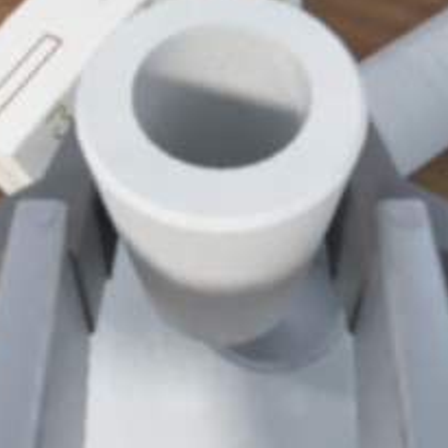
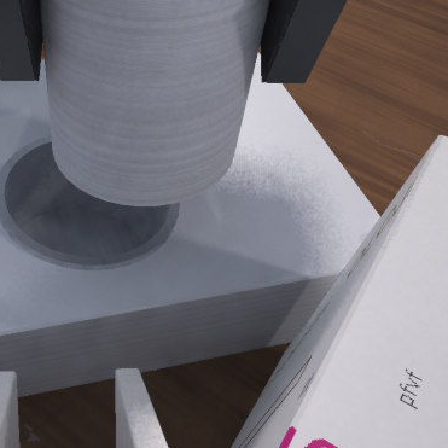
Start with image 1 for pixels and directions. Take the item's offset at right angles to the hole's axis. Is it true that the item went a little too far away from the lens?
Yes
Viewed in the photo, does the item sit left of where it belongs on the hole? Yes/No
Yes
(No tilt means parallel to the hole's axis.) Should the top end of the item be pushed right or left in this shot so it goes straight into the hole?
Left.
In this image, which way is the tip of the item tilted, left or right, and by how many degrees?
Left, 6 degrees
